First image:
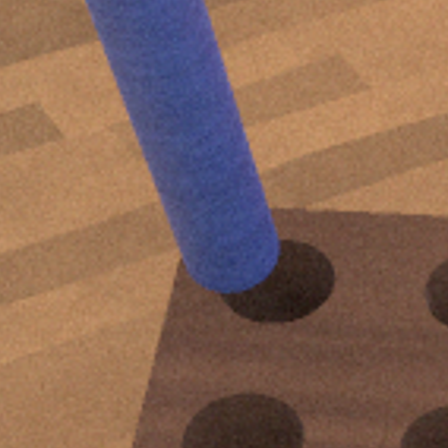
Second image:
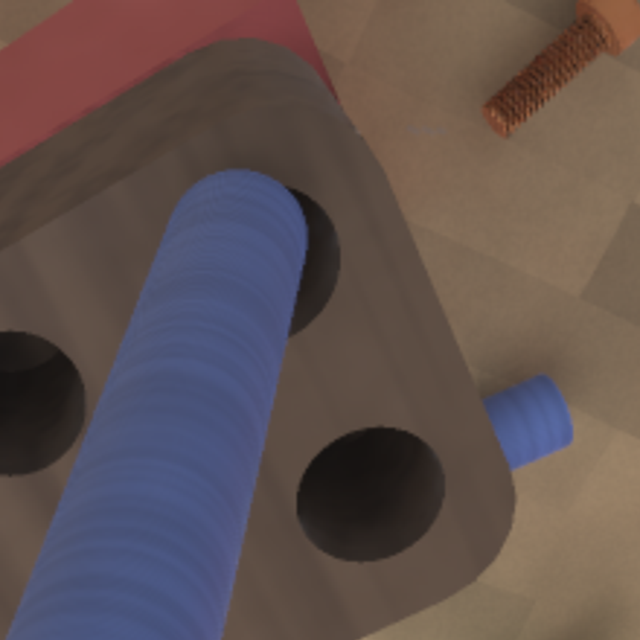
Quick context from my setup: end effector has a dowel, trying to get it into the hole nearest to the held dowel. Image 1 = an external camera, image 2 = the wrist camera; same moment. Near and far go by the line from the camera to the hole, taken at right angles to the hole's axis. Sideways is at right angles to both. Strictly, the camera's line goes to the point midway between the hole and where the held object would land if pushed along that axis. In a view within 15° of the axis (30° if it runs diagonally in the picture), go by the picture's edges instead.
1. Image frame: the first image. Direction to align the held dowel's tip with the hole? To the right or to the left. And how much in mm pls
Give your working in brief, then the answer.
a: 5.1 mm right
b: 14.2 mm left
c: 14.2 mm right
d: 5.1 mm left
Tip at (231, 250), hole at (277, 281)
Gap along the axis ≈ 5.7 mm
Pushed straight in, it lands at (236, 282)
Its miss has a component of 40.8 px to the left
Scale that way ≈ 7.96 px/mm
Offset = 40.8 / 7.96 = 5.1 mm
Answer: a
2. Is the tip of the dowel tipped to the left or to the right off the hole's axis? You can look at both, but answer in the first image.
Right
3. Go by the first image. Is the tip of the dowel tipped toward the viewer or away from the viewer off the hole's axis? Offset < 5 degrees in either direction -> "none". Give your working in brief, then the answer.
If it were straight, the dowel would be seen about 44° from end-on
It's seen about 32° from end-on
Its back end leans 44 - 32 = 12° toward the viewer, so its tip points away from the viewer
Answer: Away
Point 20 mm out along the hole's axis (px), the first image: (262, 169)
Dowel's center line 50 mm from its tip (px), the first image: (153, 23)
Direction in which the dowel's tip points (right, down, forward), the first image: [0.03, 0.49, 0.87]
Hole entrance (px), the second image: (259, 267)
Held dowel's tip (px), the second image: (236, 240)
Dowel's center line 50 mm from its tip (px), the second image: (141, 553)
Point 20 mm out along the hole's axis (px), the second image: (290, 347)
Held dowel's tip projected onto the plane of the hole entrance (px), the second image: (229, 220)
